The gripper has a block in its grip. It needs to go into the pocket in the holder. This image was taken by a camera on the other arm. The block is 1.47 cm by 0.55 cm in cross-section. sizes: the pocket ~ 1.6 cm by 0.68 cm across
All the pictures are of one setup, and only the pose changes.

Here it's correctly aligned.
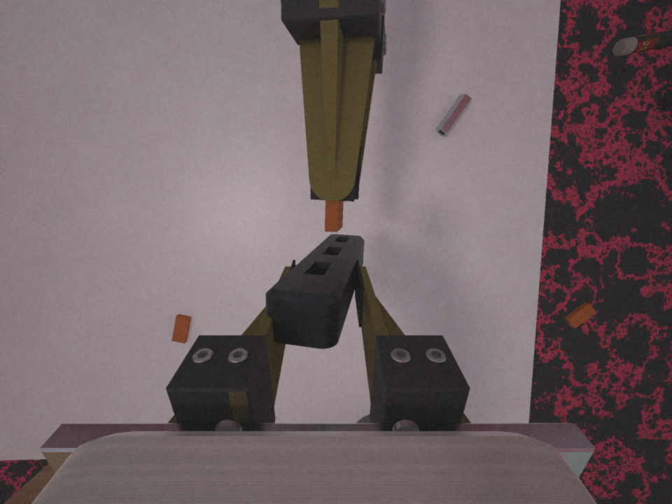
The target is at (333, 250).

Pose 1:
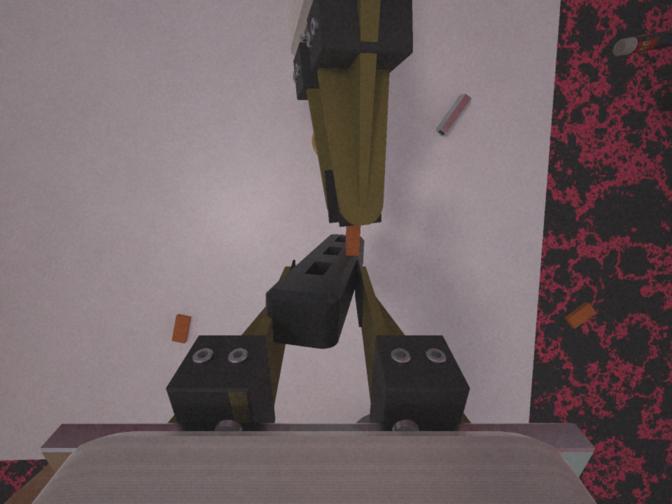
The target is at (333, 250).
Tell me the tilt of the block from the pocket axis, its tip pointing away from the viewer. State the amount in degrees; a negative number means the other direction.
0
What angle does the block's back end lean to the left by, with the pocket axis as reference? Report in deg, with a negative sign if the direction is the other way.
0
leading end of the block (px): (351, 251)

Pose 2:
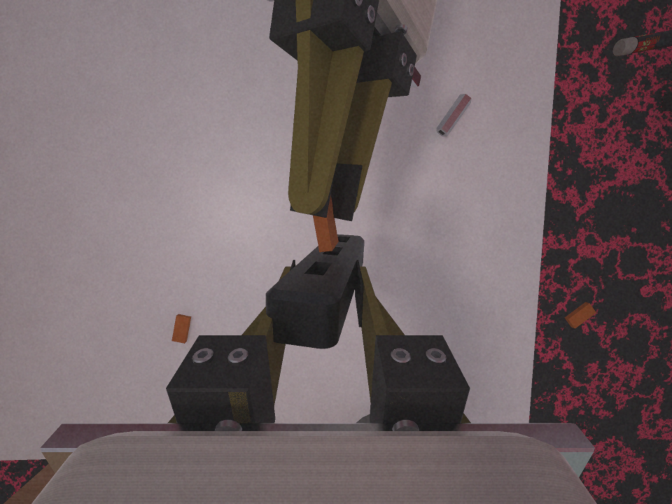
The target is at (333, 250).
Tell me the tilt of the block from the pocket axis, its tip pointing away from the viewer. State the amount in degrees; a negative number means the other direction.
1
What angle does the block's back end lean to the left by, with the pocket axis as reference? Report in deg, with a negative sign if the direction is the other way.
11
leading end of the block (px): (329, 246)

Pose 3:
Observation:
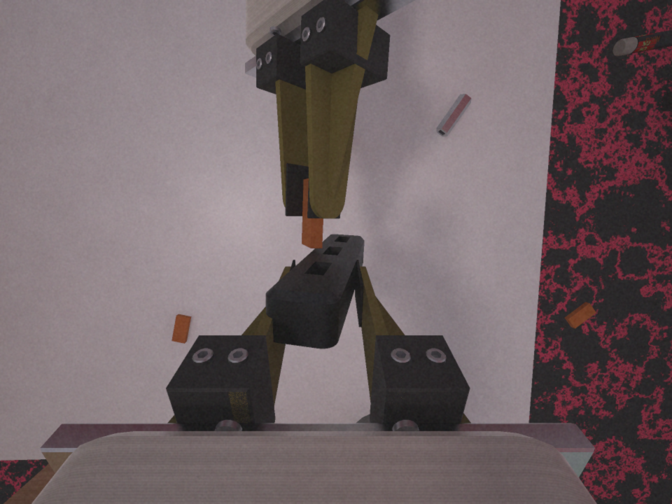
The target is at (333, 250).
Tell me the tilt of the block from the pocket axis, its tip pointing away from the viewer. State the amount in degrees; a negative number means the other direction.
-5
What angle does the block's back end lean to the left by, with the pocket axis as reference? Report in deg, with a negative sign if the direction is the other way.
-1
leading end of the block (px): (311, 246)

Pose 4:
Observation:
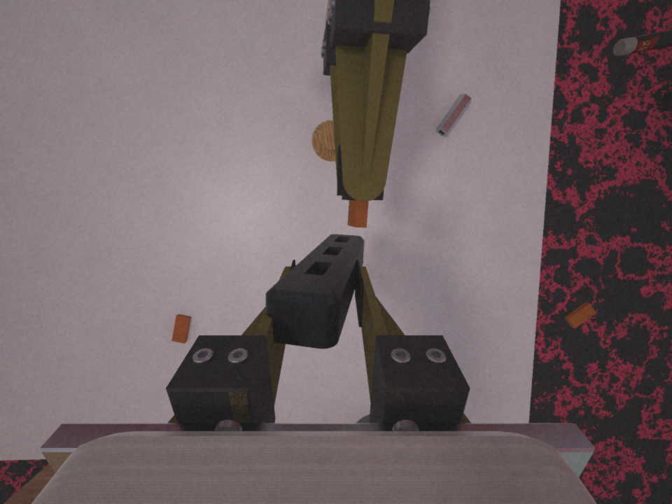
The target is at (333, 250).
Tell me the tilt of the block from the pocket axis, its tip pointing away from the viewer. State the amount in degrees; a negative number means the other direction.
-6
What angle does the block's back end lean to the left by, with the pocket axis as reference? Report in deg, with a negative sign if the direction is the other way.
-1
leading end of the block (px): (356, 226)

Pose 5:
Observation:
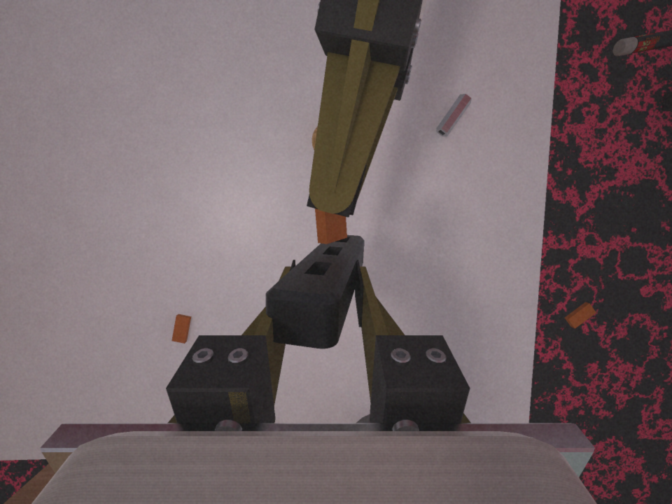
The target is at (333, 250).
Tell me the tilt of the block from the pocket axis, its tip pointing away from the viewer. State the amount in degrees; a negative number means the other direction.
0
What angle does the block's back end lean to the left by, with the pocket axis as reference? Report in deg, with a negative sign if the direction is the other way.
6
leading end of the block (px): (332, 240)

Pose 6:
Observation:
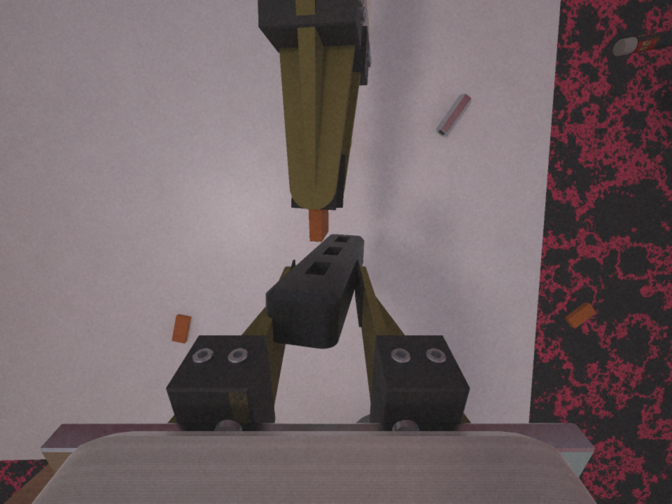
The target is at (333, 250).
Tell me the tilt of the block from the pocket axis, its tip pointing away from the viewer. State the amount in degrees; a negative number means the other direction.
8
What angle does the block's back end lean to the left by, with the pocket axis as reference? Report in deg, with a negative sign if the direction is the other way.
2
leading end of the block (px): (319, 236)

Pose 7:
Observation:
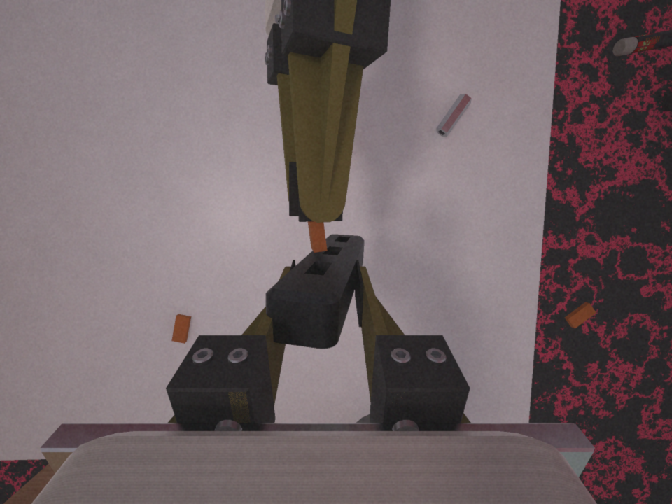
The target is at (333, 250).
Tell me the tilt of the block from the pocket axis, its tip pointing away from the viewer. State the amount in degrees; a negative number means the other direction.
-5
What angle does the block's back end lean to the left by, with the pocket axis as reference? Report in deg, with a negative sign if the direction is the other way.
9
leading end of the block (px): (318, 249)
